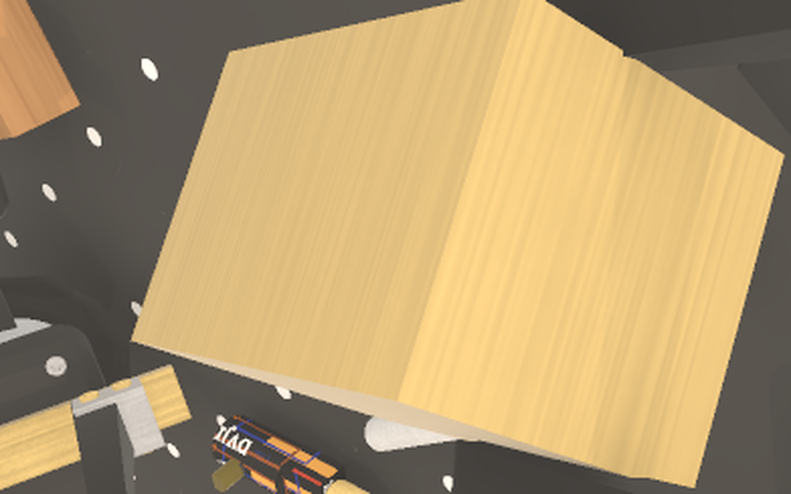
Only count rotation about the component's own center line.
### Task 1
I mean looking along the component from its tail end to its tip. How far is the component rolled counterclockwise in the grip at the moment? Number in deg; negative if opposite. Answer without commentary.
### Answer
-15
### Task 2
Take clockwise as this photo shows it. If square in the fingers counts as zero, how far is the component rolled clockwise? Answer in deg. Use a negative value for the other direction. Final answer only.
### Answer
15
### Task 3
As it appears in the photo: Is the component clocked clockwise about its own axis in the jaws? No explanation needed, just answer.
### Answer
yes
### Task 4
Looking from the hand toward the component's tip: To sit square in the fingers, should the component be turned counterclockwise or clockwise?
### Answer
counterclockwise
